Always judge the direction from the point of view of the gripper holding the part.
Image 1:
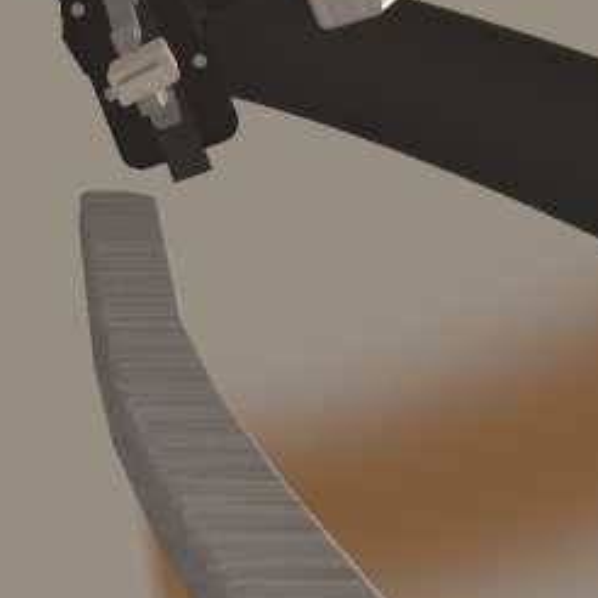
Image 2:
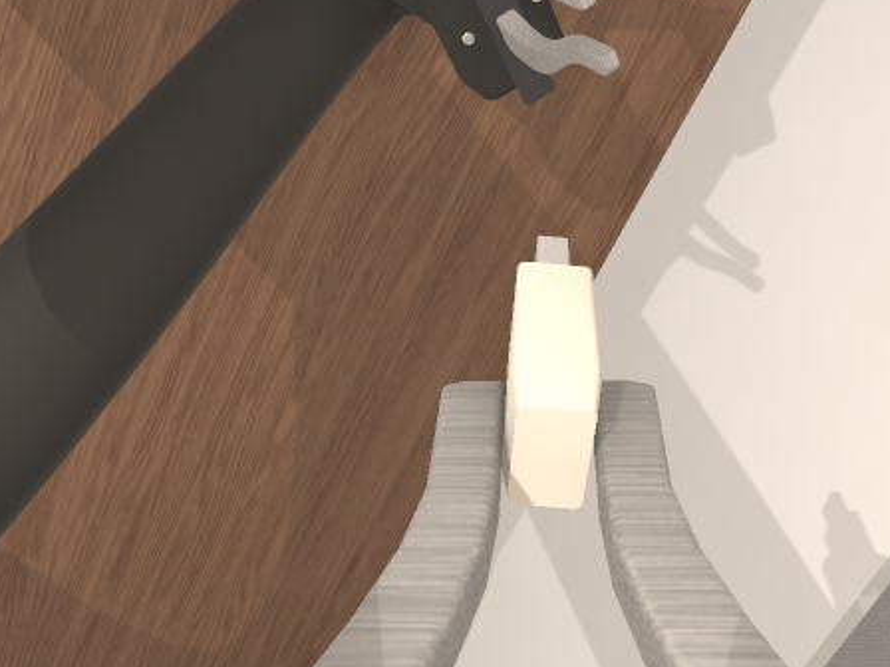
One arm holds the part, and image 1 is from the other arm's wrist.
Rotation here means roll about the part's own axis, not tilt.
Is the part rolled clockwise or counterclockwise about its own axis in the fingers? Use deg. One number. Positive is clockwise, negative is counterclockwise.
6
